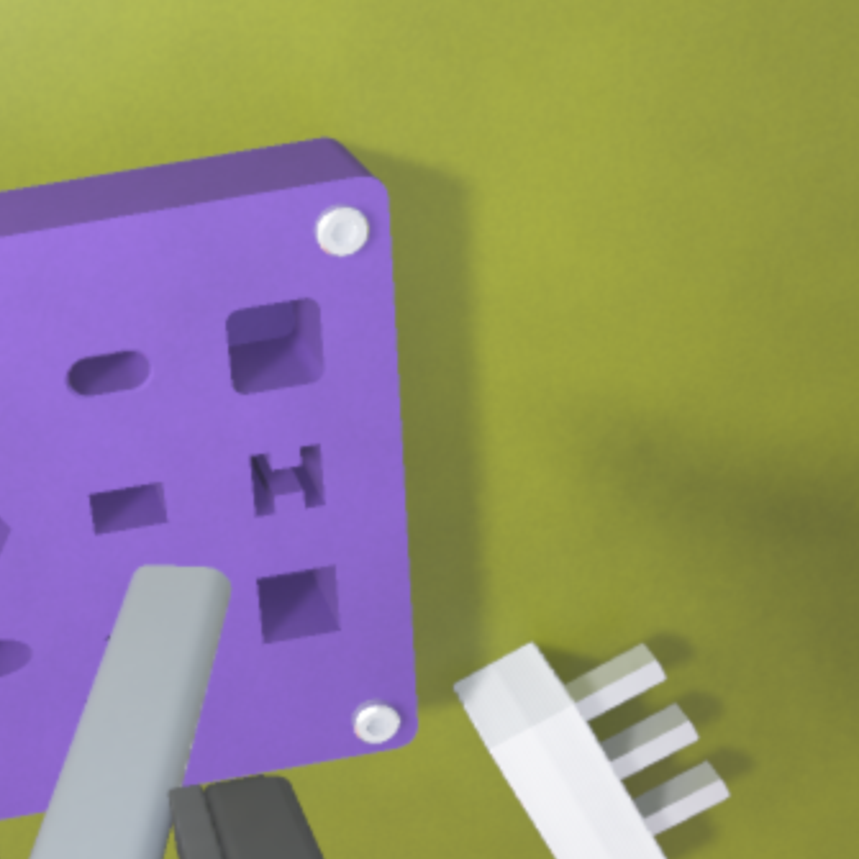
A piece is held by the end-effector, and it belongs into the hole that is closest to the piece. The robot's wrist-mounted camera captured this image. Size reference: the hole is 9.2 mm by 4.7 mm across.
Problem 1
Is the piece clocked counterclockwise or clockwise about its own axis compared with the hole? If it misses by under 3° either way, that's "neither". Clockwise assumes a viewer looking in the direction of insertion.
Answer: neither
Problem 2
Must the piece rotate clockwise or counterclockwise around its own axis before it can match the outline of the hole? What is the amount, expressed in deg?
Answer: 0°
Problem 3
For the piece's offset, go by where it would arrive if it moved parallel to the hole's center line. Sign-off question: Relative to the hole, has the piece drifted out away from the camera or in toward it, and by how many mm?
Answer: In toward the camera, 4.4 mm
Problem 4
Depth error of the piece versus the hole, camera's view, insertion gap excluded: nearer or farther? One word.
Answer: nearer
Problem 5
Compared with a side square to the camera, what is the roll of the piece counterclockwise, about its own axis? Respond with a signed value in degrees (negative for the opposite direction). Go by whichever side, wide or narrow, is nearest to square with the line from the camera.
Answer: +20
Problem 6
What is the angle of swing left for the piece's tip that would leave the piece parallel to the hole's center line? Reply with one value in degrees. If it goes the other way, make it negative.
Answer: +21
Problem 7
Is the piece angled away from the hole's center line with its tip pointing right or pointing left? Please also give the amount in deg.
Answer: right, 21°
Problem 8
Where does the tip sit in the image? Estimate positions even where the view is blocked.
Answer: [182, 581]
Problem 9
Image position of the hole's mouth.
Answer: [109, 375]
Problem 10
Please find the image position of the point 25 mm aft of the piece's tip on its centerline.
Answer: [111, 809]
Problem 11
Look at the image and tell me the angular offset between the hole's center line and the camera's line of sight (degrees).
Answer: 27°
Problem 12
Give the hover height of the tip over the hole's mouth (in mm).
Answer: 46.1 mm
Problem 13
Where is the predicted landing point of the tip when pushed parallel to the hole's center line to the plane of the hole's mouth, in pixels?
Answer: [102, 340]
